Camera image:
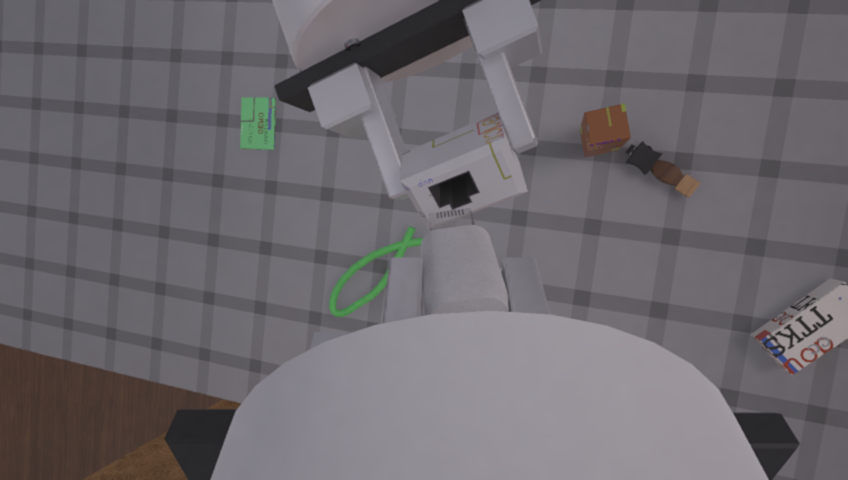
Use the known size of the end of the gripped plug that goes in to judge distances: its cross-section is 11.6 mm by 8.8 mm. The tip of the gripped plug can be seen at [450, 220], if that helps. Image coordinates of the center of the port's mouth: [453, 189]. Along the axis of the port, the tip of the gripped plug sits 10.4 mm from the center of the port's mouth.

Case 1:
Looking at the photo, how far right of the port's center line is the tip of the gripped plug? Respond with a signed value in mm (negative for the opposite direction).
-1
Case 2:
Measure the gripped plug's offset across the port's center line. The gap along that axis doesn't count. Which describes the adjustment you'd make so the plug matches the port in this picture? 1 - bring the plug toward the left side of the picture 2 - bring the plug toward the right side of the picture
2
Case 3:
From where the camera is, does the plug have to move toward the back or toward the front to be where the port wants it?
front
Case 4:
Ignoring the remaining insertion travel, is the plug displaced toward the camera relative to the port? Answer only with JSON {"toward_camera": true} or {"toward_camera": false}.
{"toward_camera": false}
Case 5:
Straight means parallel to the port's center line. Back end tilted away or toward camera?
toward
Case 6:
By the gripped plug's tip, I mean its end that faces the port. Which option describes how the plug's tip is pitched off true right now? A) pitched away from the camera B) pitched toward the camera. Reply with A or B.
A
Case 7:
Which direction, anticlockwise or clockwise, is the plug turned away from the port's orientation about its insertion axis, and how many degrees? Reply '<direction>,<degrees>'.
clockwise,18
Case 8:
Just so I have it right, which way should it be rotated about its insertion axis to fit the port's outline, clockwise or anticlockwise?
Anticlockwise
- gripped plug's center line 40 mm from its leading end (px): [466, 304]
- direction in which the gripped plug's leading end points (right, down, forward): [-0.04, -0.48, 0.88]
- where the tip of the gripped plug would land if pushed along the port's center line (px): [449, 200]
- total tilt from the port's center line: 9°
